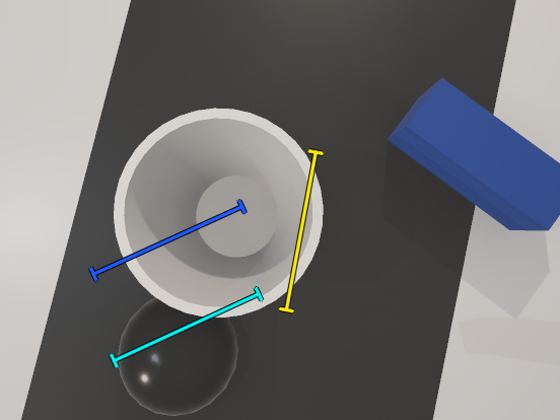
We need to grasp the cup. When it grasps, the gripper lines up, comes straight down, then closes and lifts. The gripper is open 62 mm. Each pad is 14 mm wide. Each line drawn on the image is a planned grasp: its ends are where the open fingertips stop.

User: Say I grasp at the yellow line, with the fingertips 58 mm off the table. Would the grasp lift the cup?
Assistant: No
